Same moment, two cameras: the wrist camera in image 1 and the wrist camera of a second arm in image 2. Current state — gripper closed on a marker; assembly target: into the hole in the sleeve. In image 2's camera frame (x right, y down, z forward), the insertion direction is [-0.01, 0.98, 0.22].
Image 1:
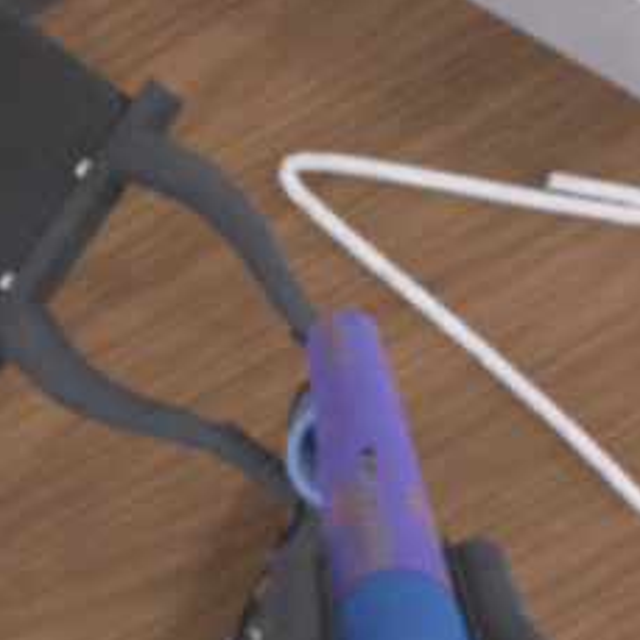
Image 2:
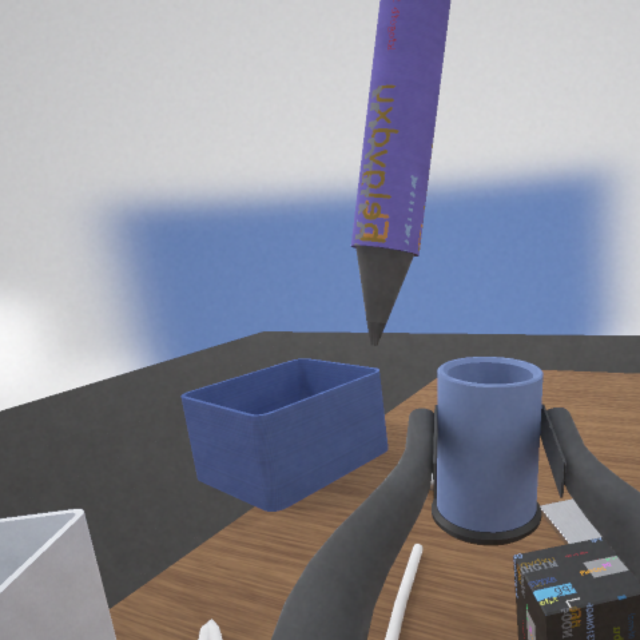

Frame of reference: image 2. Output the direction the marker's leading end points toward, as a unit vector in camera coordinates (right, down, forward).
[-0.13, 0.99, 0.05]

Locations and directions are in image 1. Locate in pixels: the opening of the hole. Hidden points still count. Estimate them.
[344, 456]

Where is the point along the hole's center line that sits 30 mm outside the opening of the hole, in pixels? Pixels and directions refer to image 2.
[493, 253]

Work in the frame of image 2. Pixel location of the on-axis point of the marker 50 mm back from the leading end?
[402, 109]

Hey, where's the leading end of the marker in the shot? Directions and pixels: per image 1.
[338, 314]

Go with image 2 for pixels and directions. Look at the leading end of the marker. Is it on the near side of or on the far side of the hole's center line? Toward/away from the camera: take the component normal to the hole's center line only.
near side

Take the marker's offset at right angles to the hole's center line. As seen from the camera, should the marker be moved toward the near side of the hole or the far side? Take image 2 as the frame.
far

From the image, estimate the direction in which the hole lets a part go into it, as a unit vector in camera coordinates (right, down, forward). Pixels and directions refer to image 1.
[0.07, -0.16, 0.98]

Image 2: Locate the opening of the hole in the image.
[489, 369]

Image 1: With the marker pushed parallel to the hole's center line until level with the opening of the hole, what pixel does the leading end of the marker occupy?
[338, 309]

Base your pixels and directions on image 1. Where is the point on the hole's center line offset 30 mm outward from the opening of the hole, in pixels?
[343, 489]

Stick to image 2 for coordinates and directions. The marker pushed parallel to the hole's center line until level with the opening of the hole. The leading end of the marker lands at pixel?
[375, 396]

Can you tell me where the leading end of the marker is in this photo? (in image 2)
[373, 345]

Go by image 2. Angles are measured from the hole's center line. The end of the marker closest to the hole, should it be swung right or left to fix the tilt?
It should be swung right.

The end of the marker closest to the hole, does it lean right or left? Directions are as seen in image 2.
It leans left.

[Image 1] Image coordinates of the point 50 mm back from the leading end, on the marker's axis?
[353, 396]

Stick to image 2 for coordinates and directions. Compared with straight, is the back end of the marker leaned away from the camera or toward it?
Away from the camera

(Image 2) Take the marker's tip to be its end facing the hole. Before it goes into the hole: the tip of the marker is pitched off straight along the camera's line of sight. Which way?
Toward the lens

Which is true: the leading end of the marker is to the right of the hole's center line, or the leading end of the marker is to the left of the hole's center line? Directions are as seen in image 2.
left

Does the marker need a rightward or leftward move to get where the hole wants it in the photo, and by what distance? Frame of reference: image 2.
Rightward, 27.5 mm
